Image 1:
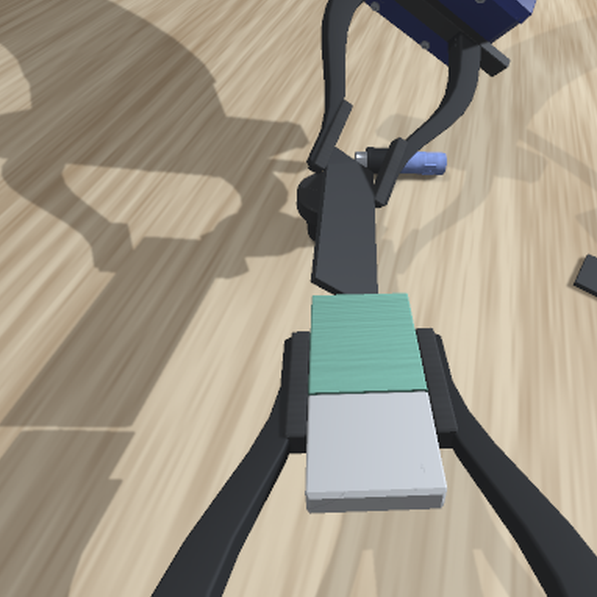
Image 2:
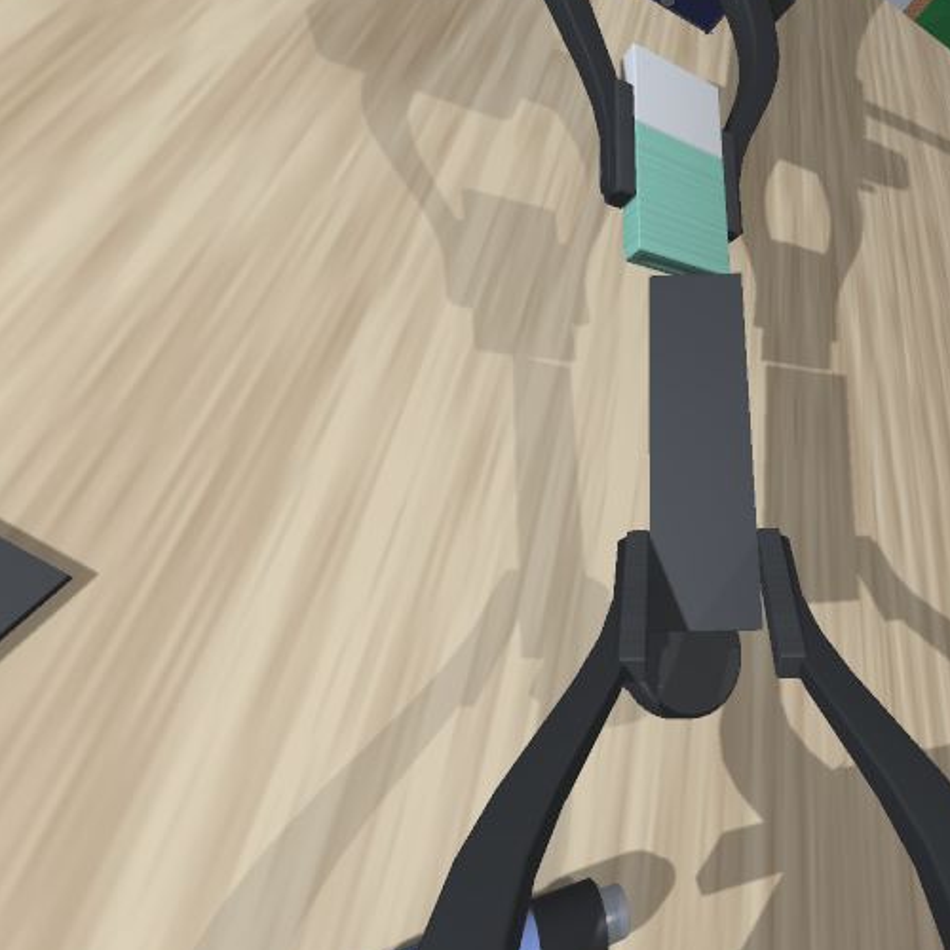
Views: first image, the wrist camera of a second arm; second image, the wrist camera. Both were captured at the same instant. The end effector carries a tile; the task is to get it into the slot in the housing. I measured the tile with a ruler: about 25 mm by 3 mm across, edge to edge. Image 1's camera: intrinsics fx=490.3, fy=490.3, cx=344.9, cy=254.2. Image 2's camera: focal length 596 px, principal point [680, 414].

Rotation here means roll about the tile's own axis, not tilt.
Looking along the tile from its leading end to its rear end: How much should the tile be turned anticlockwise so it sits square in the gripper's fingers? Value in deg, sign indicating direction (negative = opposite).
2
